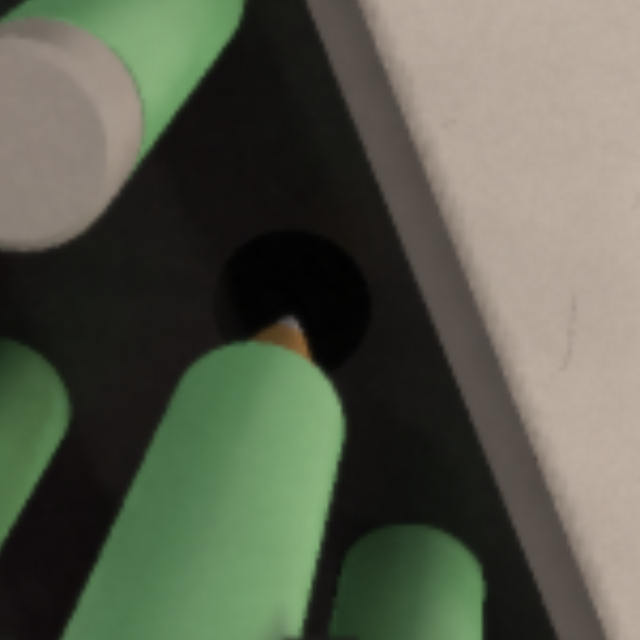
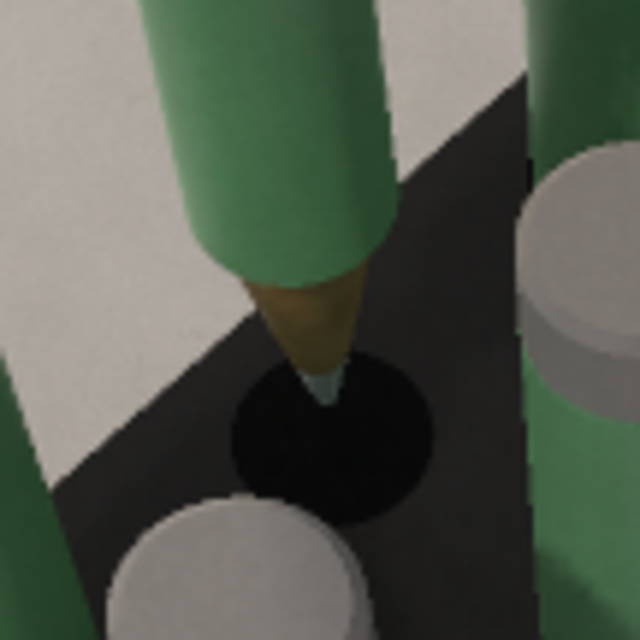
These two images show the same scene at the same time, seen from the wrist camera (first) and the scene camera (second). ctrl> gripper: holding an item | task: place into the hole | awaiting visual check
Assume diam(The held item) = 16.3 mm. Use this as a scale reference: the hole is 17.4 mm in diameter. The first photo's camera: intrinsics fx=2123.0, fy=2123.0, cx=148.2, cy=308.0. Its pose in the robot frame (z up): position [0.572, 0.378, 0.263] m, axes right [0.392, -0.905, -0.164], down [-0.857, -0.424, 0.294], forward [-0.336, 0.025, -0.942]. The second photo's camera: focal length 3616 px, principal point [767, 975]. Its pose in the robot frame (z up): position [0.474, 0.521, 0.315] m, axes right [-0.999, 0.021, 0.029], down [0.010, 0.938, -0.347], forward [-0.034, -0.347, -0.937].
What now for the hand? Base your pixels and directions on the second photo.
It's lined up and straight, so guide it straight in.
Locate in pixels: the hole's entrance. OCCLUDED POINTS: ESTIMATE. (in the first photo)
[291, 305]
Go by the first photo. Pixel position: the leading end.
[289, 324]
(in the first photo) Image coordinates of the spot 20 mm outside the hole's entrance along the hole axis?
[271, 364]
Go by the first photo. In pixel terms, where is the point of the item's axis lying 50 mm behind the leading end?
[230, 503]
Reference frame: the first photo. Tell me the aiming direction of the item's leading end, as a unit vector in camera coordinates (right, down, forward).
[0.16, -0.29, 0.94]
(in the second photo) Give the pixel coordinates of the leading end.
[326, 397]
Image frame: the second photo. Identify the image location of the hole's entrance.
[332, 437]
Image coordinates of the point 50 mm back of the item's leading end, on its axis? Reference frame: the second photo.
[265, 47]
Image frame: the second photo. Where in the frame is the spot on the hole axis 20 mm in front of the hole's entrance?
[311, 316]
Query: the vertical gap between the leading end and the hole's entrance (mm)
6.2 mm
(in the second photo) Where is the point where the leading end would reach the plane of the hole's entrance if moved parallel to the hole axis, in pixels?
[332, 433]
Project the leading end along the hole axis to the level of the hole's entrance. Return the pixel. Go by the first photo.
[295, 307]
